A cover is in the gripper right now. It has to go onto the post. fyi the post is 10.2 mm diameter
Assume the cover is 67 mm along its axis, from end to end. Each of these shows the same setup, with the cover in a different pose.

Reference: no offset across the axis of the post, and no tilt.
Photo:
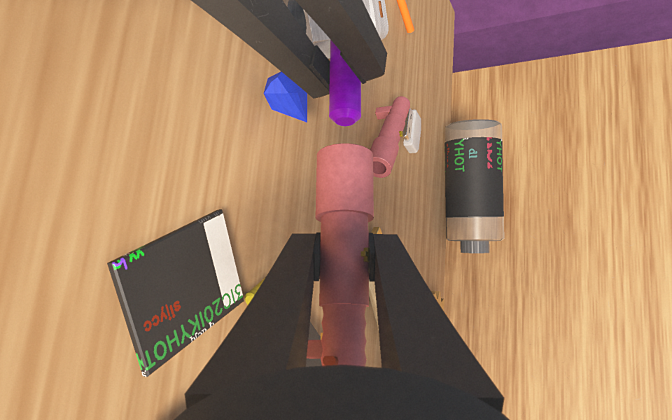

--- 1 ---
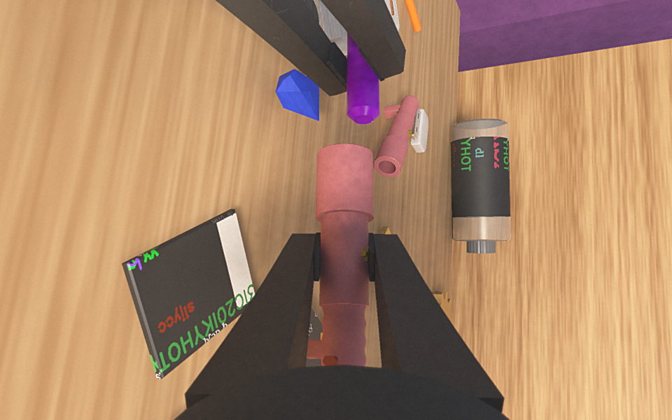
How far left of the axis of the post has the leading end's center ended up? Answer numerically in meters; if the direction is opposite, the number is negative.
0.0057
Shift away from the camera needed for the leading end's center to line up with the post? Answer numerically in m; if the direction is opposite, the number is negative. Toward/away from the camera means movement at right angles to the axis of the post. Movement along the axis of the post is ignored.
-0.0022
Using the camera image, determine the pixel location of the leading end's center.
[344, 154]
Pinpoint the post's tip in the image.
[363, 119]
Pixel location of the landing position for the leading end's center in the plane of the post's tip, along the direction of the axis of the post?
[345, 123]

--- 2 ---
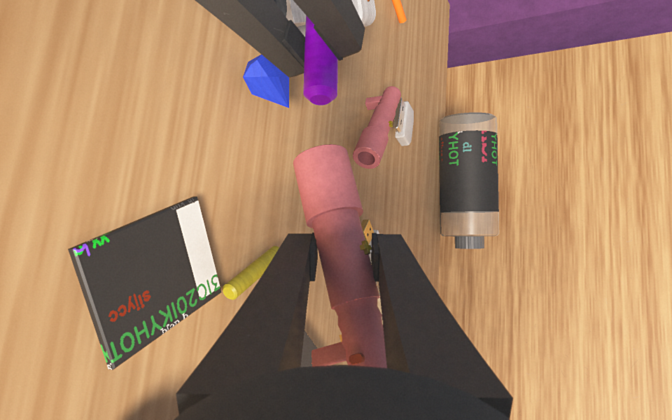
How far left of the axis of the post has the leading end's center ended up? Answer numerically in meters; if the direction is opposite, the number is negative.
-0.0004
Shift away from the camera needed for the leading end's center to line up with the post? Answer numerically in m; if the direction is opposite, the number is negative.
-0.0103
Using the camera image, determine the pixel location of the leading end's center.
[320, 157]
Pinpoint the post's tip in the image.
[320, 100]
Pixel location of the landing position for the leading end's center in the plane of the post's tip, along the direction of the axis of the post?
[321, 116]

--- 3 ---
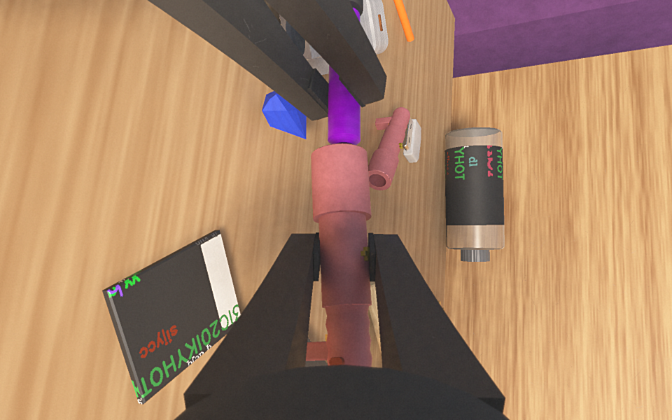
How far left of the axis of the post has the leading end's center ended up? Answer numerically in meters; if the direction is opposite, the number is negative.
0.0015
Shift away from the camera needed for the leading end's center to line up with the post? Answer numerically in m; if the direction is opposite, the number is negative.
0.0004
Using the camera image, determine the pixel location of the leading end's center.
[338, 154]
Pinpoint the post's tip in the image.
[344, 146]
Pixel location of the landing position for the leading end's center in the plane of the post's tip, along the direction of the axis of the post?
[339, 145]

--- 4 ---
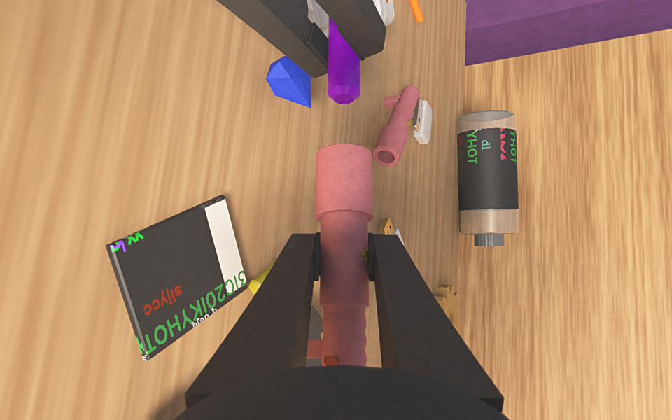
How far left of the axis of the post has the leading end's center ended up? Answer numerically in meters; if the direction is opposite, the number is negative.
-0.0002
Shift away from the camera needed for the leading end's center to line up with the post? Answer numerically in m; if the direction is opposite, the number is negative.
-0.0051
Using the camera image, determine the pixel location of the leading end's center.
[344, 154]
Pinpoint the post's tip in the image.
[343, 99]
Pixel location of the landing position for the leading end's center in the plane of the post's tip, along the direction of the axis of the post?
[344, 107]

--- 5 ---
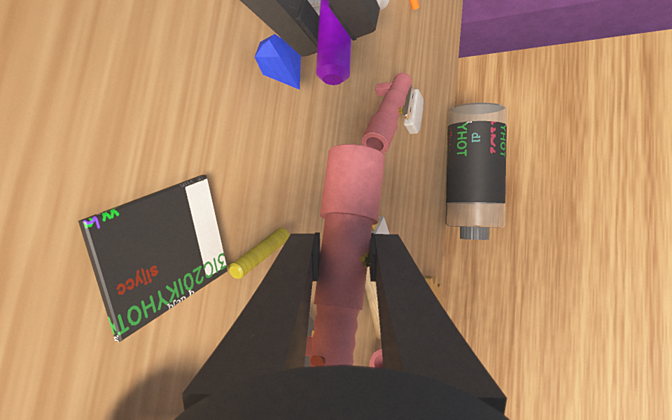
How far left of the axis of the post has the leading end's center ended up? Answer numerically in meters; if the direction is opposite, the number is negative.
-0.0082
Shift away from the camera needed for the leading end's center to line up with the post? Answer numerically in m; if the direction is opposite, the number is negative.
-0.0087
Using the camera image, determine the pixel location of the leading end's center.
[356, 154]
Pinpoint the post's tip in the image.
[332, 79]
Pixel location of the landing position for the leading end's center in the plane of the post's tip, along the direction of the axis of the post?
[358, 95]

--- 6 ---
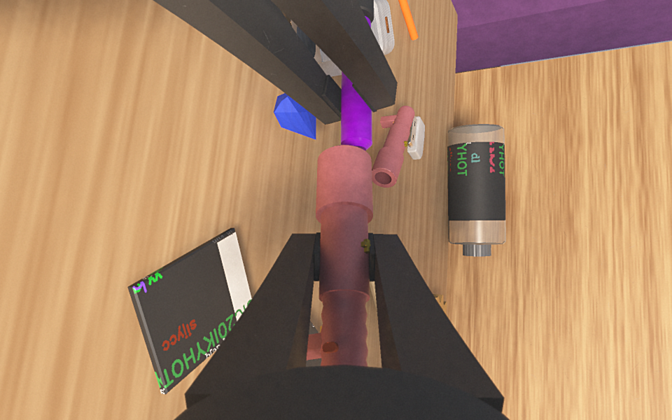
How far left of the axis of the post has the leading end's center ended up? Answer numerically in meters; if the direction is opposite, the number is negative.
0.0039
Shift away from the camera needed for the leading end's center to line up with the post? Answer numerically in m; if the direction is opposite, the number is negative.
0.0011
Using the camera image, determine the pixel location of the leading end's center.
[344, 160]
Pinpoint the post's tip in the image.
[356, 149]
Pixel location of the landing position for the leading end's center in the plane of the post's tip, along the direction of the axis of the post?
[344, 148]

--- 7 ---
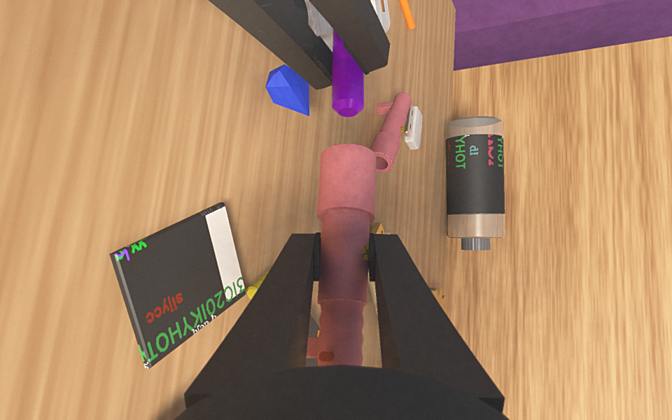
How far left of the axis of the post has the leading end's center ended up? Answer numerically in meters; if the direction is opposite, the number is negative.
-0.0002
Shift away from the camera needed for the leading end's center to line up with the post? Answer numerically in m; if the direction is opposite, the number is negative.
-0.0031
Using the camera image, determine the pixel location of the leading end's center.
[348, 156]
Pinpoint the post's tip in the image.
[347, 112]
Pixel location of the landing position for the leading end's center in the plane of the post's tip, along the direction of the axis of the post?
[348, 117]
